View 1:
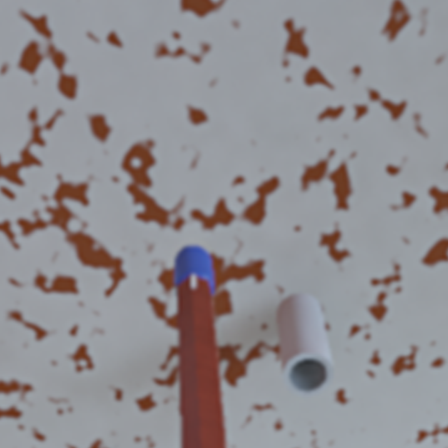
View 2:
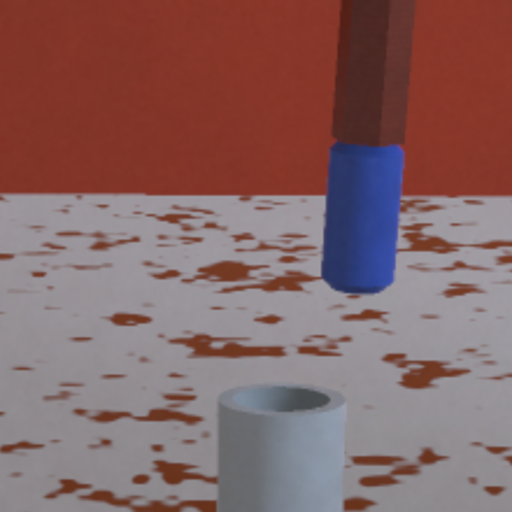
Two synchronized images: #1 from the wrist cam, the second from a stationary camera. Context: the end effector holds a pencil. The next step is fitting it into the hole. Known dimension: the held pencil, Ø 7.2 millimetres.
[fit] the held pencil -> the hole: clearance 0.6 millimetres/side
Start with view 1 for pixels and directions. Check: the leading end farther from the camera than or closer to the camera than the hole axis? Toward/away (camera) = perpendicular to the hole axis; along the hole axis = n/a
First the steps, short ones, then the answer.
View 1: leading end at [192, 260], hole at [308, 375]
View 2: leading end at [356, 288], hole at [281, 398]
Let g be the gap along the axis, d the offset away from view 1's camera, and s the offset to the right in view 1
s ≈ -21.9 mm
In view 1 it looks -25.5 mm out along the axis: 0.53 g + 0.85 d + 0.09 s = -25.5
In view 2 it looks 10.9 mm out along the axis: 0.97 g - 0.17 d - 0.19 s = 10.9
Solving: g = 1.9 mm, d = -28.9 mm
Final answer: Closer

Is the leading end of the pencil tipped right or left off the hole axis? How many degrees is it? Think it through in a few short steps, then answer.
Leading end at [192, 260]
50 mm back along its center line: [201, 392]
If it were straight, that would be at [188, 400]
The difference has a component of 13.9 px right
At about 6.48 px/mm, that's 13.9 / 6.48 = 2.1 mm
Its back end leans asin(2.1 / 50) = 2° that way, so its leading end points left
Final answer: Left, 2°

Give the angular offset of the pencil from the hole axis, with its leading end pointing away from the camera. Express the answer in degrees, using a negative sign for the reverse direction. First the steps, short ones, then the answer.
If it were straight, the pencil would be seen about 25° from end-on
It's seen about 23° from end-on
Its back end leans 25 - 23 = 2° closer to the camera, so its leading end points farther from the camera
Final answer: 2

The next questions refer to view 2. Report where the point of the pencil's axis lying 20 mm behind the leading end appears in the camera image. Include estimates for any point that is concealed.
[372, 83]

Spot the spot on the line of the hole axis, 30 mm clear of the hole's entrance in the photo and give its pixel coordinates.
[288, 46]

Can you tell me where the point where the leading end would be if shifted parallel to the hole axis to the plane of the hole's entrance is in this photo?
[356, 307]

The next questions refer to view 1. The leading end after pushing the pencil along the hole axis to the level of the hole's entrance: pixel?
[192, 256]

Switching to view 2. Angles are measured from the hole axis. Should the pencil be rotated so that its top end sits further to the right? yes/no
no

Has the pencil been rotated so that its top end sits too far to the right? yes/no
yes

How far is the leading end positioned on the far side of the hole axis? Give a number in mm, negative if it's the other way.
35.8

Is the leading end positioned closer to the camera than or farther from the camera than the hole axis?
Farther
